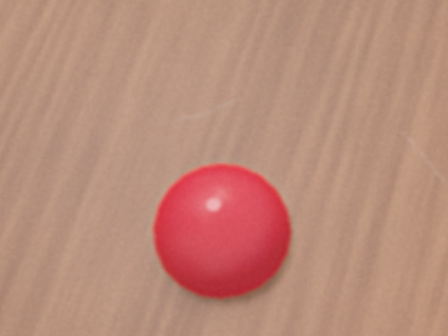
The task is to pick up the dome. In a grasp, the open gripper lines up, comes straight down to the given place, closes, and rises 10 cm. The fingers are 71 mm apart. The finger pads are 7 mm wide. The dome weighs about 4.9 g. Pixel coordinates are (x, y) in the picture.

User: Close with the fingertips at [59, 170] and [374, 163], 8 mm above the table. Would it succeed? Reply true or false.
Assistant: false
